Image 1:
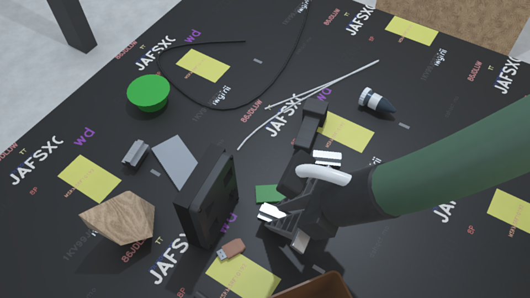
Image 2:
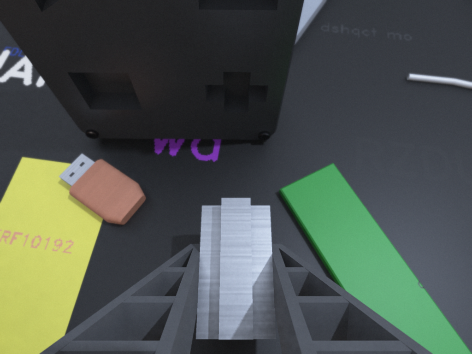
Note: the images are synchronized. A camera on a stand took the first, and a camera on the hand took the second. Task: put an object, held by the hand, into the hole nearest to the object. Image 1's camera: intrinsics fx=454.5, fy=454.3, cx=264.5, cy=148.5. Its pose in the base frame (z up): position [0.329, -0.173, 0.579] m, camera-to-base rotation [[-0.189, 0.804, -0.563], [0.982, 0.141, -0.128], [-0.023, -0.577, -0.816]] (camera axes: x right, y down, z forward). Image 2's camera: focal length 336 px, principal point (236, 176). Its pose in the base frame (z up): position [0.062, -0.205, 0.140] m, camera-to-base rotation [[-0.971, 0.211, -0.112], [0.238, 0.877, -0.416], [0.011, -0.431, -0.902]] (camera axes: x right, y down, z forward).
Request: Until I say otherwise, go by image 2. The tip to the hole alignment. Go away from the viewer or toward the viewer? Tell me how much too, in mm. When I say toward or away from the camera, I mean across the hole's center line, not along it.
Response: 9.0 mm toward
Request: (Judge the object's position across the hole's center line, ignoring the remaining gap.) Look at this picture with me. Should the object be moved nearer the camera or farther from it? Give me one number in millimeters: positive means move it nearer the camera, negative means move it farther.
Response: +9.0 mm
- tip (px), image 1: (261, 211)
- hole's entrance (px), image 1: (231, 196)
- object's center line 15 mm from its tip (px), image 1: (271, 215)
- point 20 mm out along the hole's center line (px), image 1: (244, 201)
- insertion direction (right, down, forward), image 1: [-0.91, -0.33, 0.26]
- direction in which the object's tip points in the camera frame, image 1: [-0.91, -0.33, 0.25]
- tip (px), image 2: (236, 210)
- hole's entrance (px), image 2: (236, 93)
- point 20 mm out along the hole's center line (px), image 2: (236, 137)
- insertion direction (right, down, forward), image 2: [0.00, -0.90, 0.43]
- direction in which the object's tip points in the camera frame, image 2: [0.00, -0.91, 0.42]
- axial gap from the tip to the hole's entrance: 44.8 mm
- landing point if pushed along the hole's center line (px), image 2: (236, 108)
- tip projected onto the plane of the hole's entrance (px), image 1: (231, 199)
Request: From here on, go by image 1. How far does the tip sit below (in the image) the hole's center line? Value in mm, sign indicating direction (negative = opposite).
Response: 3.7
